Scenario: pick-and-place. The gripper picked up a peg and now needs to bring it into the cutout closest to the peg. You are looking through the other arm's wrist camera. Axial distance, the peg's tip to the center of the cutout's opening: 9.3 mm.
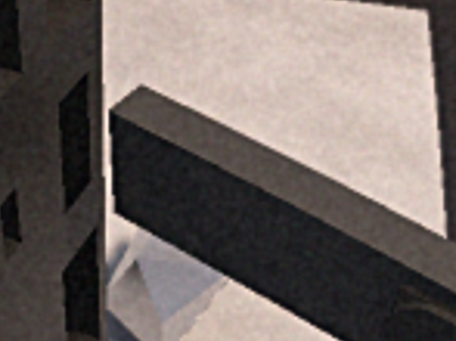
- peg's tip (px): (126, 150)
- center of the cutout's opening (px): (75, 145)
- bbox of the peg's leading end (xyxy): [108, 83, 143, 212]
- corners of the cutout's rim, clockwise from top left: (87, 70), (91, 181), (64, 216), (58, 104)
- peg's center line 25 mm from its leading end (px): (221, 200)
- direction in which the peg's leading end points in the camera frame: [-0.78, -0.48, 0.40]
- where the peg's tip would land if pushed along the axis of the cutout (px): (88, 137)
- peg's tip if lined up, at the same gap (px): (114, 158)
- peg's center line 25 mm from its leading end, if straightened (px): (233, 186)
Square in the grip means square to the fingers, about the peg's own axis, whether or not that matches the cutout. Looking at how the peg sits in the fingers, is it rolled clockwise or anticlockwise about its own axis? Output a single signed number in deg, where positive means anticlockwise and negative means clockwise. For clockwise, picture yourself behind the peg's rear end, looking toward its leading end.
17
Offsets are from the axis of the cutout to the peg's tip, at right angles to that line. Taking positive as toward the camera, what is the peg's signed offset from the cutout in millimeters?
-5.7 mm
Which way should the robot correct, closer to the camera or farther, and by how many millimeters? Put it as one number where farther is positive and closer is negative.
-5.7 mm
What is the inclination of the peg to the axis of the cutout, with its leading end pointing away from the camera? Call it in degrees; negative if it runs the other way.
9
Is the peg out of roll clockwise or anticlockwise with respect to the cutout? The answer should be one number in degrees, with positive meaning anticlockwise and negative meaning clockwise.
2
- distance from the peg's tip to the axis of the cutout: 6.2 mm
